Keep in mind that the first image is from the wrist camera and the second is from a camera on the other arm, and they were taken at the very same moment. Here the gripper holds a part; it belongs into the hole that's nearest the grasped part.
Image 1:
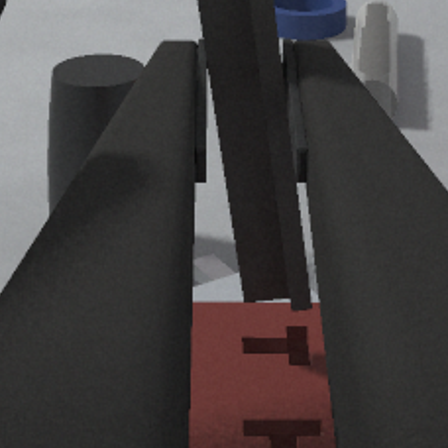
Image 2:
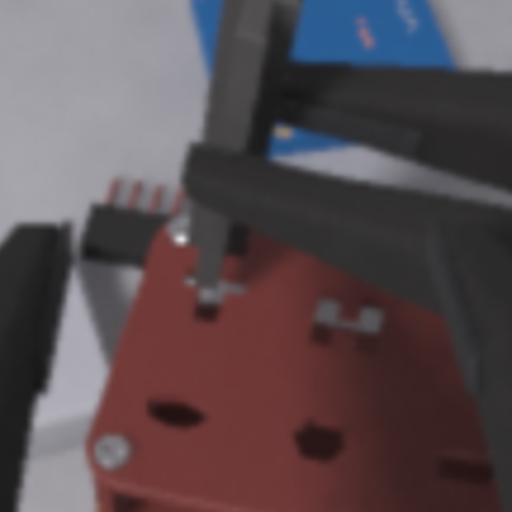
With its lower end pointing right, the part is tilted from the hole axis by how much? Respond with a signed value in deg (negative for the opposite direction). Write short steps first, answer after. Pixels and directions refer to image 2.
Lower end at (211, 263)
50 mm back along its center line: (241, 104)
If it were straight, that would be at (211, 63)
The difference has a component of 29.7 px right
At about 6.6 px/mm, that's 29.7 / 6.6 = 4.5 mm
Its back end leans asin(4.5 / 50) = 5° that way, so its lower end points left
=> -5

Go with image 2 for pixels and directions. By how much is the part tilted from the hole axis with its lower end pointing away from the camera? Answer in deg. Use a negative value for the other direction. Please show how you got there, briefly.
Lower end at (211, 263)
50 mm back along its center line: (241, 104)
If it were straight, that would be at (211, 63)
The difference has a component of 37.3 px closer to the camera
At about 4.67 px/mm, that's 37.3 / 4.67 = 8.0 mm
Its back end leans asin(8.0 / 50) = 9° that way, so its lower end points farther from the camera
=> 9

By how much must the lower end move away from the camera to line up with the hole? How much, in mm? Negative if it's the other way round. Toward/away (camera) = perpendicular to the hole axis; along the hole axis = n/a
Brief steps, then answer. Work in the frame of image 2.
Image 2: lower end at (211, 263), hole at (210, 296)
Image 1: lower end at (277, 293), hole at (276, 345)
Let g be the gap along the axis, d the offset away from image 2's camera, and s the offset to the right in image 2
s ≈ 0.1 mm
In image 2 it looks 5.9 mm out along the axis: 0.6 g + 0.8 d = 5.9
In image 1 it looks 8.2 mm out along the axis: 0.83 g + 0.16 d - 0.53 s = 8.2
Solving: g = 10.0 mm, d = -0.1 mm
=> 0.1
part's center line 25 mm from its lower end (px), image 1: (259, 166)
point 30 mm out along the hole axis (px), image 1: (279, 183)
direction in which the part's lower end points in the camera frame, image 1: [0.13, 0.91, 0.40]
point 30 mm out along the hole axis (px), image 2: (210, 190)
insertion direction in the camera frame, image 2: [0.00, 0.67, 0.74]
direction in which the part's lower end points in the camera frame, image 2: [-0.09, 0.54, 0.84]
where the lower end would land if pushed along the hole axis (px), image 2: (211, 296)
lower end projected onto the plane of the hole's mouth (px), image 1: (276, 345)
